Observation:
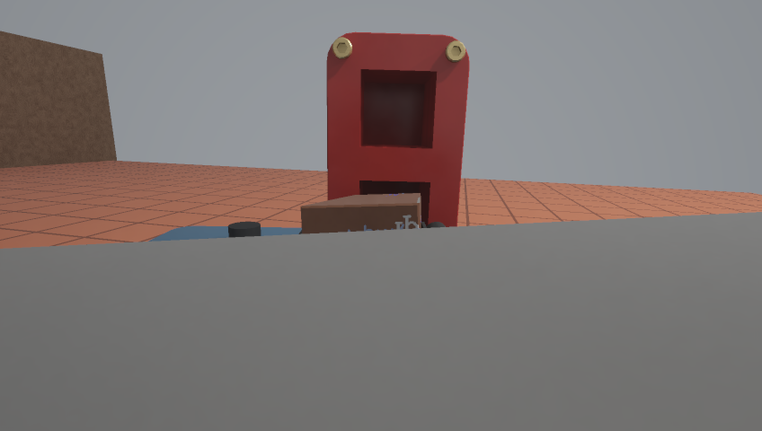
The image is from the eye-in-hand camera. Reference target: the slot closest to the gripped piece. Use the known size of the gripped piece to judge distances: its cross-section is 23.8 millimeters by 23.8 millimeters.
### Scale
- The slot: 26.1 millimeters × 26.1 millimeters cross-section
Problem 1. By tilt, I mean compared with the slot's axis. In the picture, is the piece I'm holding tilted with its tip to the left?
No
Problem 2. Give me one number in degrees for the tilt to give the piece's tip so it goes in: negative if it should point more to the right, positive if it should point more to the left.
+7.0°
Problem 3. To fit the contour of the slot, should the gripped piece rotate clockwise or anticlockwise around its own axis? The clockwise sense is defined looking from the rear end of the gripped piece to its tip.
Clockwise
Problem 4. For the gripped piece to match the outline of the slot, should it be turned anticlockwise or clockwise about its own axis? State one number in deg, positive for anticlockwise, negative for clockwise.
-3.8
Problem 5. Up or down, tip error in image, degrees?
Down 7.3°
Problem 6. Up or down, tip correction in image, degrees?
Up 7.3°
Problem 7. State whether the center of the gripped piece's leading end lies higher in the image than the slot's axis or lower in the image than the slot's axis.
Lower
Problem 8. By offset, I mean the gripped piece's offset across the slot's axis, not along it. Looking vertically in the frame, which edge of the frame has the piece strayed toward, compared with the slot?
The bottom edge
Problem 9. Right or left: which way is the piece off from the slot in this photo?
It's off to the left.
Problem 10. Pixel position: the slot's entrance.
(393, 215)
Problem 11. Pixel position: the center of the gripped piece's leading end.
(388, 226)
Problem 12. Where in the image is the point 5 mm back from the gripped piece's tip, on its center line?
(387, 228)
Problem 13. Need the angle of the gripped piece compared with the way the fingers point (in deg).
17.2 degrees
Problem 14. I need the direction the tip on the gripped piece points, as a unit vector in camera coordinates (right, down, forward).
[0.12, -0.10, 0.99]
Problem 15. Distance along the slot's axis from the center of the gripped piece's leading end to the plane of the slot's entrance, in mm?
Unclear when looking along the axis: probably 1 to 16 mm. A look from the side would help.
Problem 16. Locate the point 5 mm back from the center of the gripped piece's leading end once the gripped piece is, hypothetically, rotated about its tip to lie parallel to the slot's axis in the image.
(388, 230)
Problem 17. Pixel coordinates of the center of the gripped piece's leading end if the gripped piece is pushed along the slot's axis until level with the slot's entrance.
(388, 223)
